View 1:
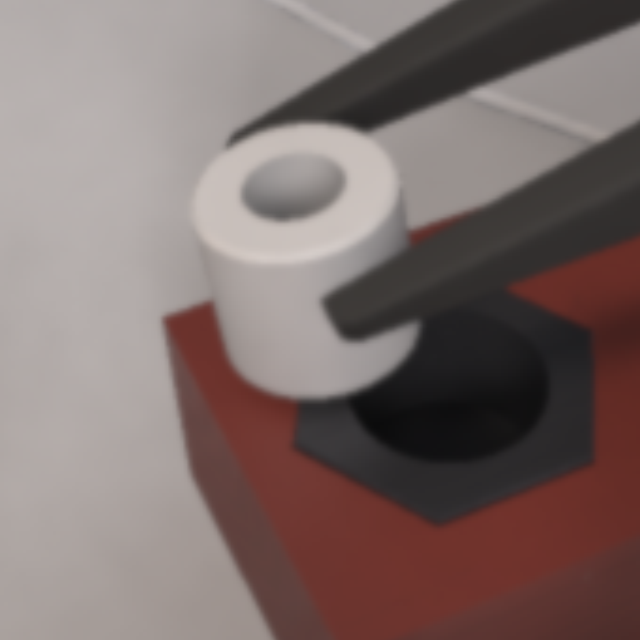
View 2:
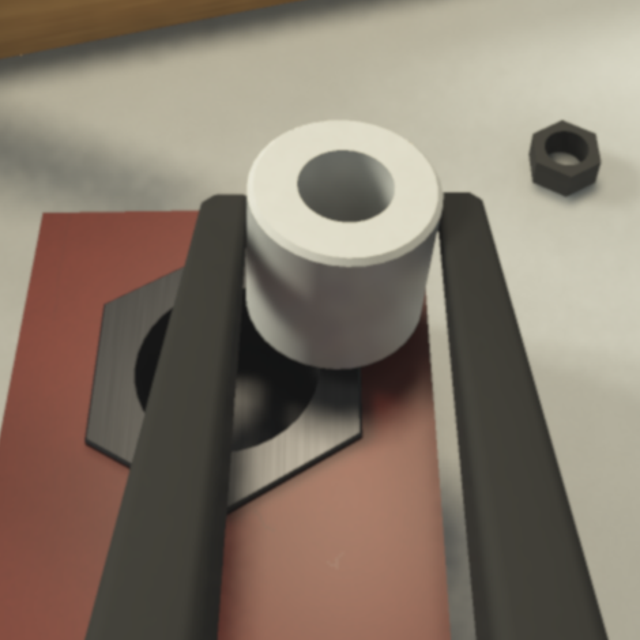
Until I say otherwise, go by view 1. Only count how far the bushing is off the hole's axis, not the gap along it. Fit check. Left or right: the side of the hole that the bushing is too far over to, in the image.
Left
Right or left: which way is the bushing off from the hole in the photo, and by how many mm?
Left, 15.8 mm
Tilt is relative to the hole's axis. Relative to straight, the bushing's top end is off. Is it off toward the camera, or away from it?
away
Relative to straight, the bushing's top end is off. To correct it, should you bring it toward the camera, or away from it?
toward
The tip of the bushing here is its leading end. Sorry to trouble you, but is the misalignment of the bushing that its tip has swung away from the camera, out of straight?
No
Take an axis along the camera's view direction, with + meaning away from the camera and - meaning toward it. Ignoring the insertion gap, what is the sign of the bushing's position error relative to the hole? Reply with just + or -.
+
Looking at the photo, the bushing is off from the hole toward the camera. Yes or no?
No
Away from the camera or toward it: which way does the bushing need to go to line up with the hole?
toward
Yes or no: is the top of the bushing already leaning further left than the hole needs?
yes
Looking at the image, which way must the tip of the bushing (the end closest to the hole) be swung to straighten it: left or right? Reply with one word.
left
